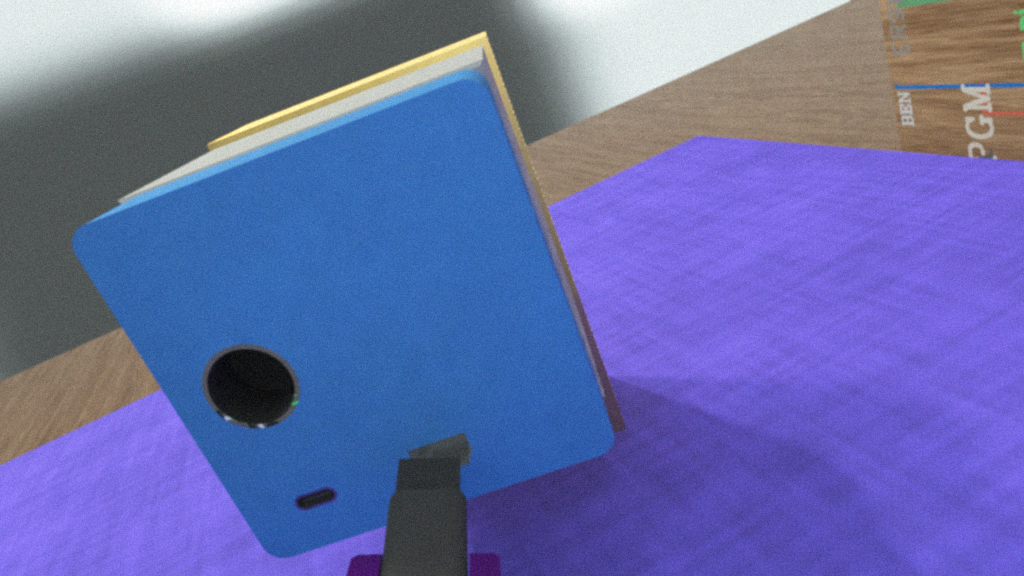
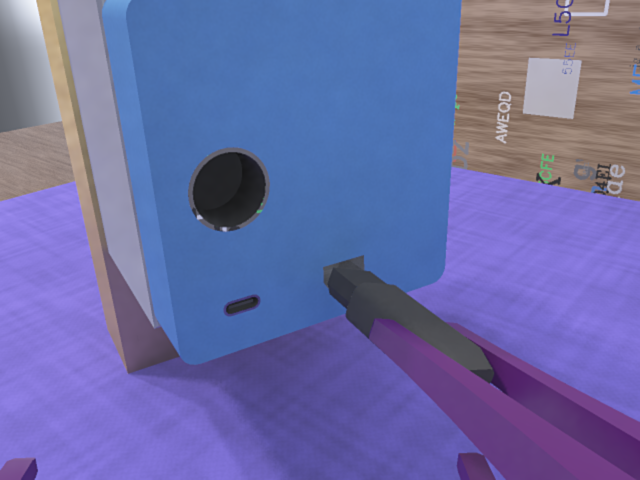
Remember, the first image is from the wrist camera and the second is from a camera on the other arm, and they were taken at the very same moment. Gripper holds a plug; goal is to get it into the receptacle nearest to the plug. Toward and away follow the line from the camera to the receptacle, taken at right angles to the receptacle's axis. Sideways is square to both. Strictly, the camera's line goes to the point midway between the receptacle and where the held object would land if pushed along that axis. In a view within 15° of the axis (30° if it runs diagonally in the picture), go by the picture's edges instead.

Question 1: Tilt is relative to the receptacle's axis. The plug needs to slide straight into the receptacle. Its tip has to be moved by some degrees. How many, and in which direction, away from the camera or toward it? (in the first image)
3.2 degrees, away from the camera.

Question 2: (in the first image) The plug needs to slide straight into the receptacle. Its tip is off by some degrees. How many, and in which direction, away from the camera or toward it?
3.2 degrees, toward the camera.

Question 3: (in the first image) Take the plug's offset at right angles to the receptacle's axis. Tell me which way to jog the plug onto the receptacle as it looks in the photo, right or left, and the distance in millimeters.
Right, 2.3 millimeters

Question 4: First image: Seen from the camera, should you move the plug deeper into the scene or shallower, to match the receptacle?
Shallower

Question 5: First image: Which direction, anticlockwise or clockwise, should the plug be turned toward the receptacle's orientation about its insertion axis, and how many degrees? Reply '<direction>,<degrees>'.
anticlockwise,21.4

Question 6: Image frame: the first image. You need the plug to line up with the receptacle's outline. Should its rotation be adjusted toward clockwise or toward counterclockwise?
It should be adjusted toward counterclockwise.

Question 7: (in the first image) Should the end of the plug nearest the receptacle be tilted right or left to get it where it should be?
right
